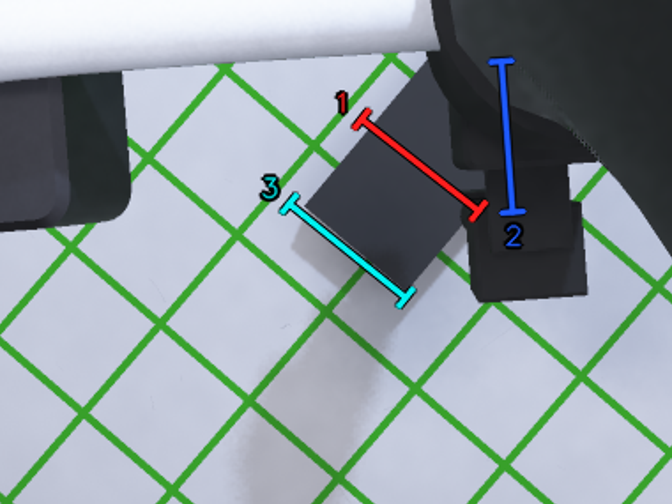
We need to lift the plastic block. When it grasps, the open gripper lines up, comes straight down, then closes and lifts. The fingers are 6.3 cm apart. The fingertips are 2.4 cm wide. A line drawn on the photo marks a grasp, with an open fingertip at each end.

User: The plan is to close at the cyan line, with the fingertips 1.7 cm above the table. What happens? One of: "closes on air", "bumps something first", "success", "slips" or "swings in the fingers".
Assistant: success
